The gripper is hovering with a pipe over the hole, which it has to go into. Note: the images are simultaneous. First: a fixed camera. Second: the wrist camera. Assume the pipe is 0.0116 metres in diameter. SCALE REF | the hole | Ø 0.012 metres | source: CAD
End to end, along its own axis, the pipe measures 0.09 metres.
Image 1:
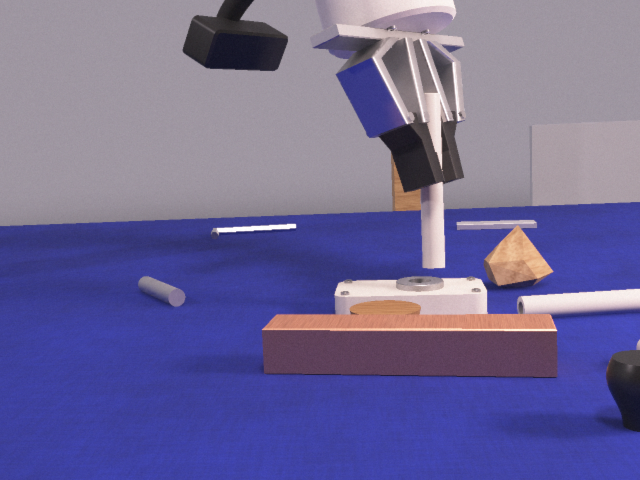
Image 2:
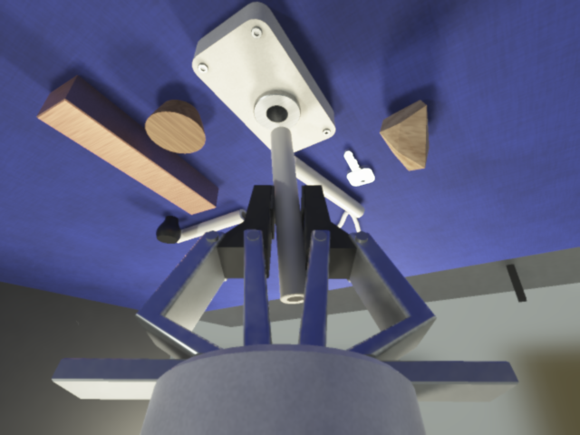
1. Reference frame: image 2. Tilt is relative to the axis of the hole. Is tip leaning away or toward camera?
away
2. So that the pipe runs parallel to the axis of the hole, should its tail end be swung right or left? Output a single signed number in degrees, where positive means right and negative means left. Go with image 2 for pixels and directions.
-5
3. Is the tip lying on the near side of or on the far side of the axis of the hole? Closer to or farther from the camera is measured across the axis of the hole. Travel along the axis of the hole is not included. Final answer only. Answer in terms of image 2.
Far side
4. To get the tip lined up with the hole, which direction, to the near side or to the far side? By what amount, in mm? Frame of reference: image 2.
Near side, 7.5 mm
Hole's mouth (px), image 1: (419, 280)
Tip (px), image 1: (433, 267)
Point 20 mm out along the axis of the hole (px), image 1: (418, 243)
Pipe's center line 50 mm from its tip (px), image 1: (430, 171)
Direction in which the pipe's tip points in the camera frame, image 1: [0.04, 1.00, 0.03]
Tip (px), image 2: (280, 134)
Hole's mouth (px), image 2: (277, 114)
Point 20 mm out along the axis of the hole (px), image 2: (275, 142)
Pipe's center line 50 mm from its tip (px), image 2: (287, 211)
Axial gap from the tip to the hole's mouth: 7.3 mm
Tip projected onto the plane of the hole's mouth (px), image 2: (281, 125)
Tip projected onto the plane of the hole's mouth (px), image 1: (434, 281)
